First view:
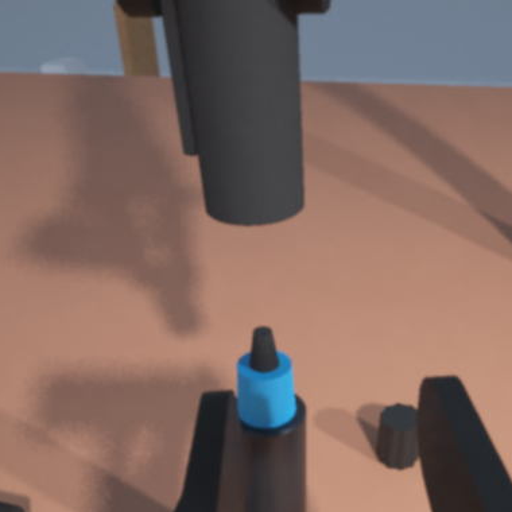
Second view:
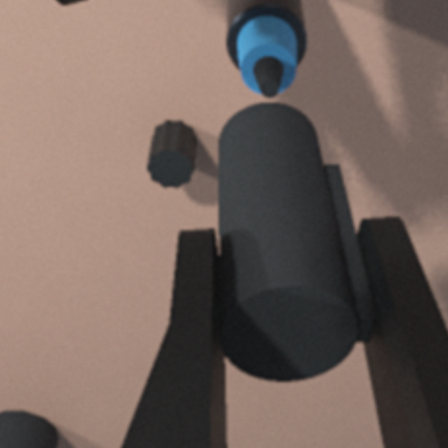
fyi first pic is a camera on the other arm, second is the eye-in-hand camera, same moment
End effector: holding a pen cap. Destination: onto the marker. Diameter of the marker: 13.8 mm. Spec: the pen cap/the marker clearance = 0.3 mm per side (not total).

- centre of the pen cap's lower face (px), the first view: [255, 207]
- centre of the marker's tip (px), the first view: [262, 331]
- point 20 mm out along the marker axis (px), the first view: [257, 243]
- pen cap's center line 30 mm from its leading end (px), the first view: [237, 7]
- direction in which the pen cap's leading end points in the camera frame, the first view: [0.03, 0.78, 0.62]
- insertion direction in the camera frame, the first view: [0.00, 0.79, 0.61]
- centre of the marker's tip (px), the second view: [269, 89]
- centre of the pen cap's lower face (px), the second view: [268, 146]
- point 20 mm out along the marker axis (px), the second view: [272, 140]
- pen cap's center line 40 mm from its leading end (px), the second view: [285, 306]
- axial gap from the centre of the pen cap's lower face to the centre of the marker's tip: 2.88 cm
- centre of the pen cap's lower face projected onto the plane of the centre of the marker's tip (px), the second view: [264, 69]
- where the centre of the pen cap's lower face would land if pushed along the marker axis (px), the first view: [262, 342]
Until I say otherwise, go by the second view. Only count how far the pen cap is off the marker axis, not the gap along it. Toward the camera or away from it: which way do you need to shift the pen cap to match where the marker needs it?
Away
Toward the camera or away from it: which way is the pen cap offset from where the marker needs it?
Toward
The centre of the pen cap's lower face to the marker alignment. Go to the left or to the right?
right
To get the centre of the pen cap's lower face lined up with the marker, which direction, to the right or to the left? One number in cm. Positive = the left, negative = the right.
-0.09
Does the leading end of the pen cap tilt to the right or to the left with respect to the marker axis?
left
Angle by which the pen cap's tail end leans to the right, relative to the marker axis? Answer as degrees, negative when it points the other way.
2
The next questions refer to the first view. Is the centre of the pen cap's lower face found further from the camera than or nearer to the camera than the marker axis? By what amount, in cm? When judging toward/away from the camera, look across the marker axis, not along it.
nearer, 0.46 cm
